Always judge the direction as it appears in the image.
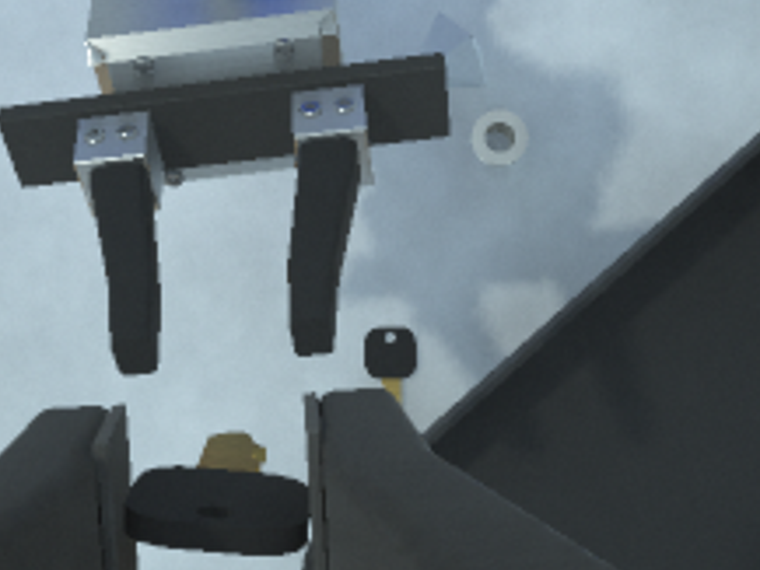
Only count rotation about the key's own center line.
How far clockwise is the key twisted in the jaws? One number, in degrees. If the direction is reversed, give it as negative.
+8.3
